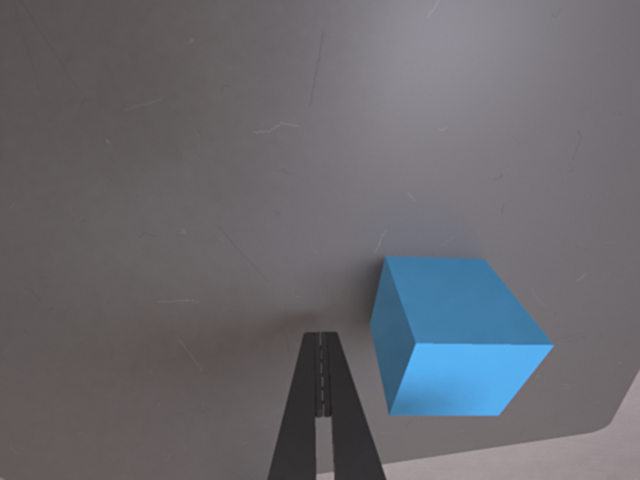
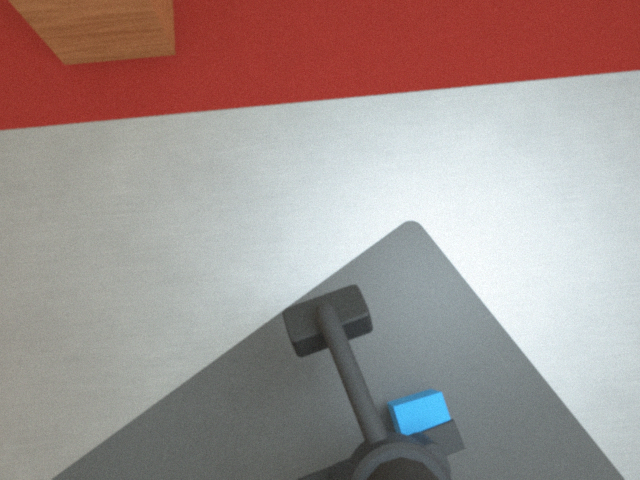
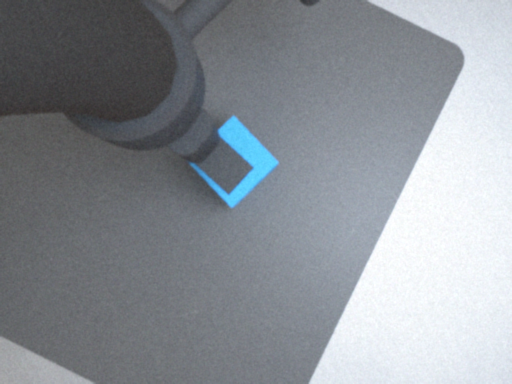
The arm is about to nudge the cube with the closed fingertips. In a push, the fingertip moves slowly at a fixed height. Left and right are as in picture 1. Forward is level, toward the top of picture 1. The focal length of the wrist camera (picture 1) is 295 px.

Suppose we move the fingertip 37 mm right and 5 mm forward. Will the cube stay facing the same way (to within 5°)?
Yes
